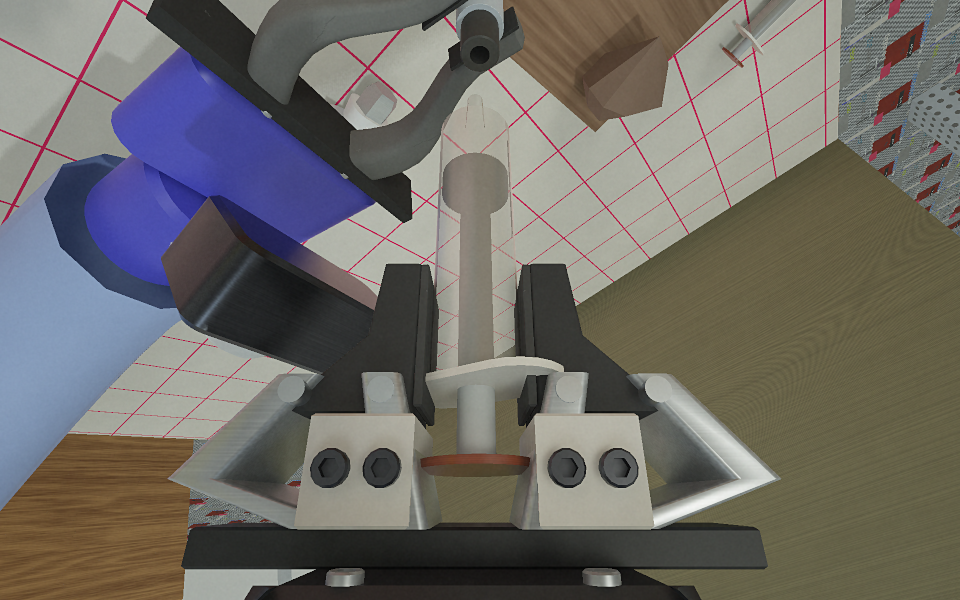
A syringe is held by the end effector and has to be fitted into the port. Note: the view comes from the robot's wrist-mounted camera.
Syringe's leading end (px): [475, 100]
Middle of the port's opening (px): [479, 55]
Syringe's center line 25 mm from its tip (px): [475, 165]
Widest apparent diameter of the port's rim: 20 px
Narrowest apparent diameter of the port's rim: 18 px
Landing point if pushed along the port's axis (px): [475, 73]
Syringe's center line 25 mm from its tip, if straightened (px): [474, 168]
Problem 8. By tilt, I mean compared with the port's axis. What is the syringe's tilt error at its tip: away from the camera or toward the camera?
The tip is off by 3° away from the camera.
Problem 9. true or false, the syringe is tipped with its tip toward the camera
false
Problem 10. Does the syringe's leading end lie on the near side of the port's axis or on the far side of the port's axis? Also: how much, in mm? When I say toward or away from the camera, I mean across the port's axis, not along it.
Far side, 6.0 mm
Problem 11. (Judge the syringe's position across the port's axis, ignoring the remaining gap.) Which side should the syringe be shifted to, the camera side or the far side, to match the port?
The camera side, 6.0 mm.
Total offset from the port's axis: 6.1 mm
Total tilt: 3°
